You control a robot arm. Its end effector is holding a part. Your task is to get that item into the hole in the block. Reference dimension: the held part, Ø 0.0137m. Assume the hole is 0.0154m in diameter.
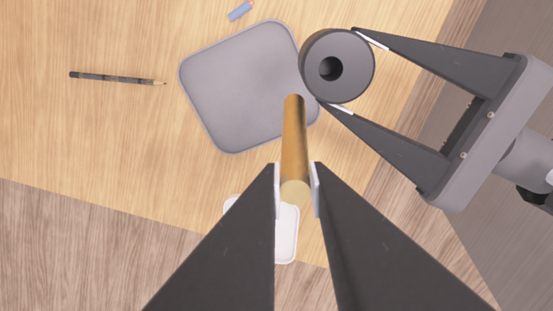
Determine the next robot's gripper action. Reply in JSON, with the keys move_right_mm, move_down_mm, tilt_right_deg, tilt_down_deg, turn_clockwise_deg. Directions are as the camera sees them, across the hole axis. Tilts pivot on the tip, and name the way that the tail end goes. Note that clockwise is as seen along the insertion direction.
{"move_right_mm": 22.4, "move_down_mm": -21.4, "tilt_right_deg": 2, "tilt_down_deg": -13, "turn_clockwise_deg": 0}
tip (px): (294, 103)
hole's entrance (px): (330, 68)
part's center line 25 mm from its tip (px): (294, 121)
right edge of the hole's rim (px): (343, 68)
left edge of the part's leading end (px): (283, 103)
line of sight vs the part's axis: 25°
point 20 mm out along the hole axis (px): (335, 72)
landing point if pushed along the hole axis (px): (294, 103)
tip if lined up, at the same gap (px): (331, 69)
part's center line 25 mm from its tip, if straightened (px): (296, 112)
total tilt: 13°
